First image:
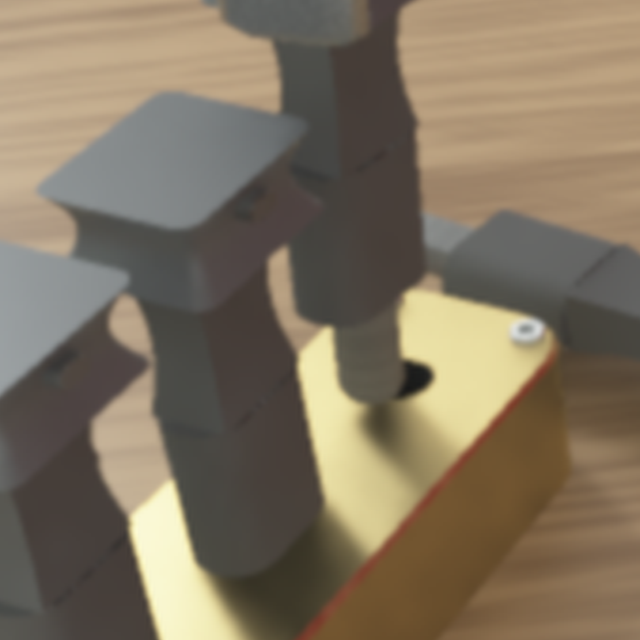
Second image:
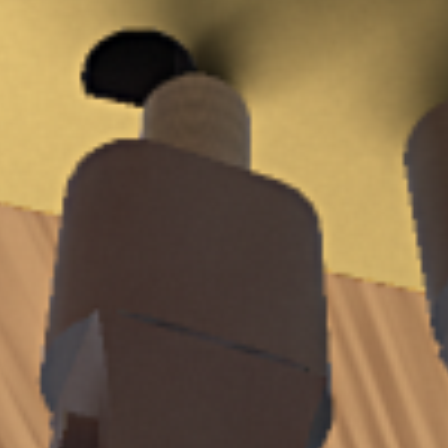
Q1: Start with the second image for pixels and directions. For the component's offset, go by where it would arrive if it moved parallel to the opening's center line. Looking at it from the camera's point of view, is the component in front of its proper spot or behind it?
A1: behind
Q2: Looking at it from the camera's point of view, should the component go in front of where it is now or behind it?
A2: front
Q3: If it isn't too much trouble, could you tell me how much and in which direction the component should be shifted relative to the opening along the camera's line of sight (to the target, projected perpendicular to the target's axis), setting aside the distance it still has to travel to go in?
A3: 2 mm toward the camera
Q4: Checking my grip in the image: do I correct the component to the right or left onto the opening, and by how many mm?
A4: Left, 5 mm
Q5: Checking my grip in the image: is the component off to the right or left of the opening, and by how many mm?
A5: Right, 5 mm
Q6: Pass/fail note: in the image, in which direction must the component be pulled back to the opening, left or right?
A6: Left
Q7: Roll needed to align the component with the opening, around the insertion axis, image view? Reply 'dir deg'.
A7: ccw 5
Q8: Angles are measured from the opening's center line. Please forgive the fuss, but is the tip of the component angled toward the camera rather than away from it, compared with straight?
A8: No
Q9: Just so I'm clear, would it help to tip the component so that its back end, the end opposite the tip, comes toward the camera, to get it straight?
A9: No
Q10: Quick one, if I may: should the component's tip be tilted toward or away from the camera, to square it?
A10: Toward
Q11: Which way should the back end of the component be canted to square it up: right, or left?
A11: It should be canted right.
